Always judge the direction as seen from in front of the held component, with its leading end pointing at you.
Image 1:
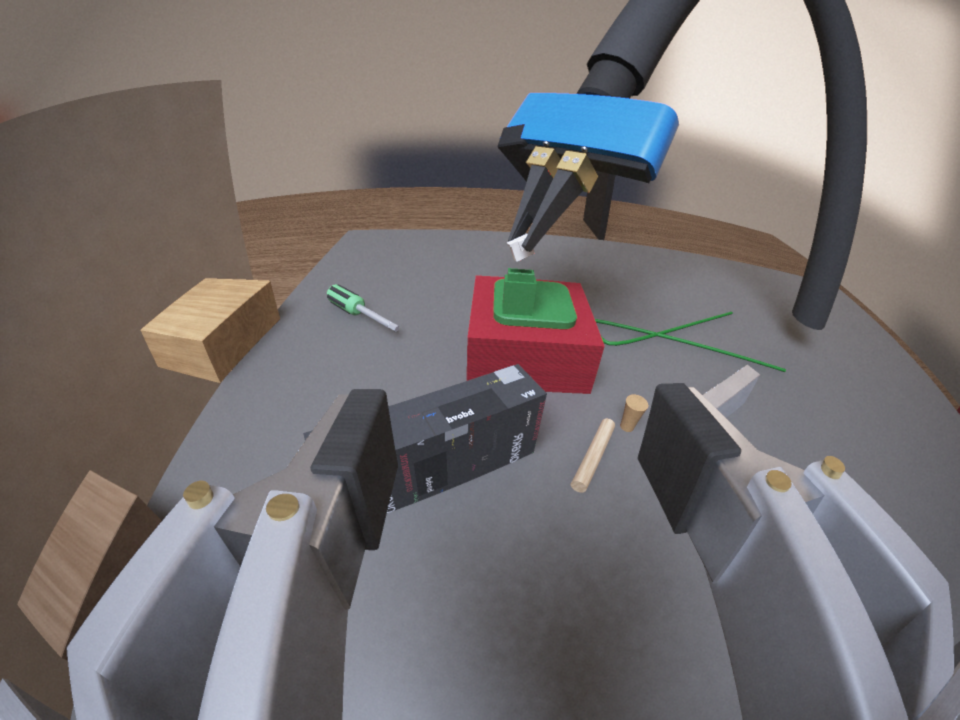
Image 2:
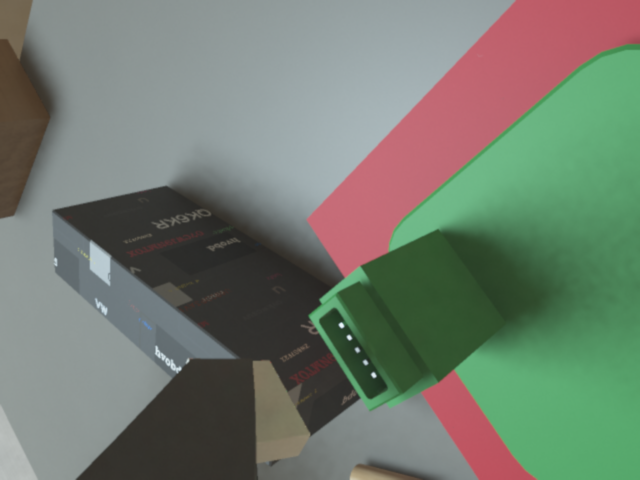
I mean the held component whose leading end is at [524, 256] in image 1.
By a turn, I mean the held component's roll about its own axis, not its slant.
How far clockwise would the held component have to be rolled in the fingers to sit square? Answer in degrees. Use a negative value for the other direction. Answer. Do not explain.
22

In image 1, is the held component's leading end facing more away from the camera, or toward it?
away

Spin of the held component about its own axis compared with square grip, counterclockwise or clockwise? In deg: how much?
counterclockwise, 22 degrees
